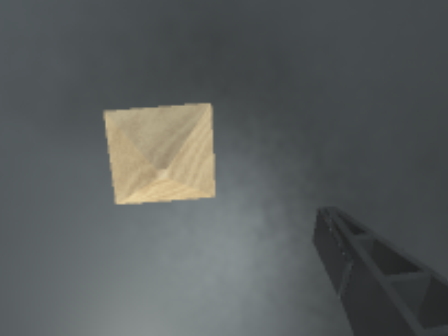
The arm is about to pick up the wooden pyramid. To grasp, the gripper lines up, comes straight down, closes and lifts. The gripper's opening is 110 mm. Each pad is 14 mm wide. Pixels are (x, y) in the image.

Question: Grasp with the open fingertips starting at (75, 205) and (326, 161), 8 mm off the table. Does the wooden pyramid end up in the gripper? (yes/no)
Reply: no
